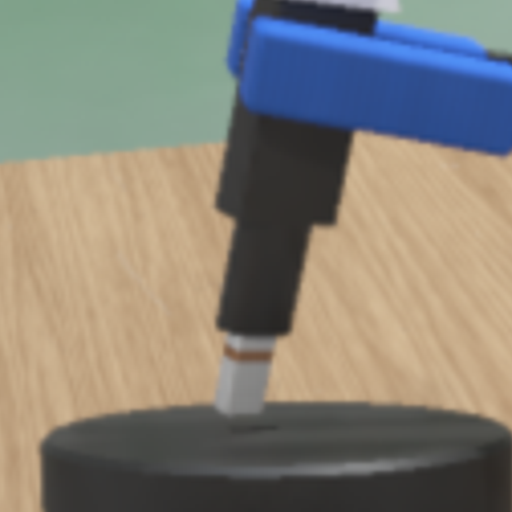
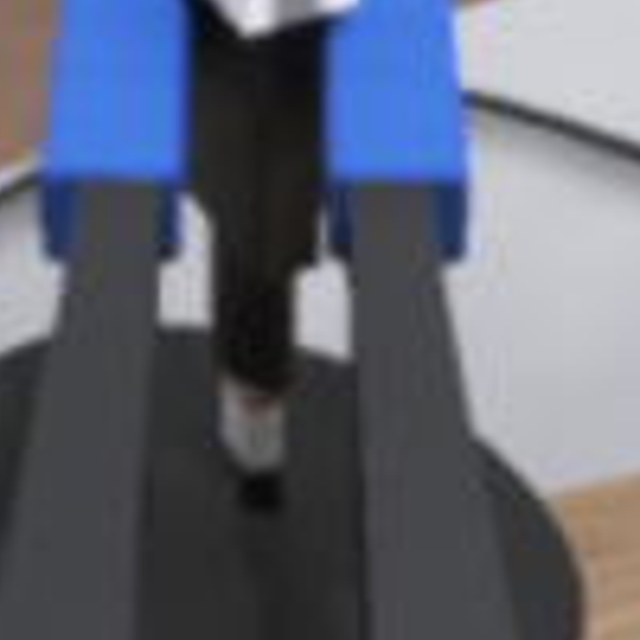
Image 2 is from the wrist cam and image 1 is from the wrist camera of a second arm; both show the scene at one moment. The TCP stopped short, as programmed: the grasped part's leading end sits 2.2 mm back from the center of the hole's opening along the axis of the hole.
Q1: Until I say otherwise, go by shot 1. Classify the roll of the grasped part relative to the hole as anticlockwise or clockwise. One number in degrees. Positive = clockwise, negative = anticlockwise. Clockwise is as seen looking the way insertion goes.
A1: -26.6
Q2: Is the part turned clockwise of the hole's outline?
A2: No.
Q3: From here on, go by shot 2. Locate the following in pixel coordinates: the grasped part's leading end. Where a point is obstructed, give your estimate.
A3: (252, 446)
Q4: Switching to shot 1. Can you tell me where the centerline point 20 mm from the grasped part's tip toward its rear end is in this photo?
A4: (276, 211)
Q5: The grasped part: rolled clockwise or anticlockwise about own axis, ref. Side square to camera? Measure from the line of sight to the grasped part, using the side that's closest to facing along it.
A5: Anticlockwise
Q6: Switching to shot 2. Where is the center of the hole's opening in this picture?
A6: (262, 491)
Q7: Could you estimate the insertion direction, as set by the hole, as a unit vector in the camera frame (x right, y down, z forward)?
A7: [-0.23, 0.93, 0.29]
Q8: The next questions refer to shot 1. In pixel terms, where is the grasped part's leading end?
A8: (237, 409)
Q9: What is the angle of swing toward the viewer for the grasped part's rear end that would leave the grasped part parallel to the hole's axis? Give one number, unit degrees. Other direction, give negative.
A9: -12.2
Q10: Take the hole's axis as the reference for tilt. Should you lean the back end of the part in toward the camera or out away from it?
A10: away
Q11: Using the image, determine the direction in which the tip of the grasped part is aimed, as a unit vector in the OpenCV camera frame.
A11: [-0.19, 0.92, 0.35]
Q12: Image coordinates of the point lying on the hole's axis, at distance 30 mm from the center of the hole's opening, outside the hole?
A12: (249, 119)
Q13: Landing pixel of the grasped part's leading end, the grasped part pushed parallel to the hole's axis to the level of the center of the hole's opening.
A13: (237, 431)
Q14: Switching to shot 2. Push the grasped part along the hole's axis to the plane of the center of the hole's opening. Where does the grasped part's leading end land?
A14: (244, 472)
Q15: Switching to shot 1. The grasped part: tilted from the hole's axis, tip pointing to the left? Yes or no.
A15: Yes
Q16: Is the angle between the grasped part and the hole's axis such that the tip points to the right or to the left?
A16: Left
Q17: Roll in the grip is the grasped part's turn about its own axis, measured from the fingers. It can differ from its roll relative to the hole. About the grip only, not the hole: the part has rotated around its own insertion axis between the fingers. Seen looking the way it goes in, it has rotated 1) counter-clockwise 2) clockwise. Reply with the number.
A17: 1
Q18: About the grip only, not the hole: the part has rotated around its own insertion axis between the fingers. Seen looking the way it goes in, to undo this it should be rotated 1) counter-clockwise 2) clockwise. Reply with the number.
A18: 2
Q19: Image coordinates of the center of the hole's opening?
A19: (254, 429)
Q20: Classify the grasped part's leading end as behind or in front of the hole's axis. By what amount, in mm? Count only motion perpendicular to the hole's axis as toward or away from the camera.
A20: 1.4 mm in front
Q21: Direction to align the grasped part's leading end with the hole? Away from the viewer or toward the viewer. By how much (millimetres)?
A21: 1.4 mm away
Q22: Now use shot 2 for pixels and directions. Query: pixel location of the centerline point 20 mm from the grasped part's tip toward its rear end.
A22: (253, 217)
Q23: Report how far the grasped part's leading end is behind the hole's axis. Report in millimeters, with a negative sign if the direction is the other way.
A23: 1.6
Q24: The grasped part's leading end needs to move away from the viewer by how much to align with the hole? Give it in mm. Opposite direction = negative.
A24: -1.6
